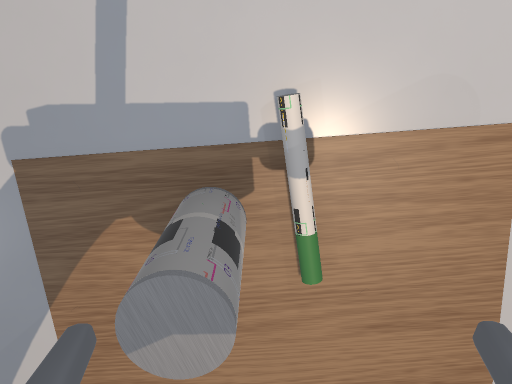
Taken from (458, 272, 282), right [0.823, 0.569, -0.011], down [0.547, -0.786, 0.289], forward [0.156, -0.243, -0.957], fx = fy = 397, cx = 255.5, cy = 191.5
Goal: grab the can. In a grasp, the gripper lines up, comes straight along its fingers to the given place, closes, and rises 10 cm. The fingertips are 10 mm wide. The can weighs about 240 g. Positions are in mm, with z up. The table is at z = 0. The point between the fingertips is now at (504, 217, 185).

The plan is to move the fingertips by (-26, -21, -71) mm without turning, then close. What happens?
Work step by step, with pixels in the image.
Open fingertips: (85, 241) and (320, 239)
Their height above the table: 114 mm
Way in: clear.
The fingers overlap it by 22 mm from their tips.
They only catch its edge, so the first finger pushes it aside.
Answer: A finger catches its edge, and pushes it aside.

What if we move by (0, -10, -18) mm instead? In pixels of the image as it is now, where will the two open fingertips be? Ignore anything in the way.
(102, 319) and (426, 317)

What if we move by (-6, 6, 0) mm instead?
(83, 307) and (472, 305)

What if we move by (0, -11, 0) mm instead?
(77, 358) and (449, 356)

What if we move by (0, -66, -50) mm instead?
(69, 366) and (312, 365)
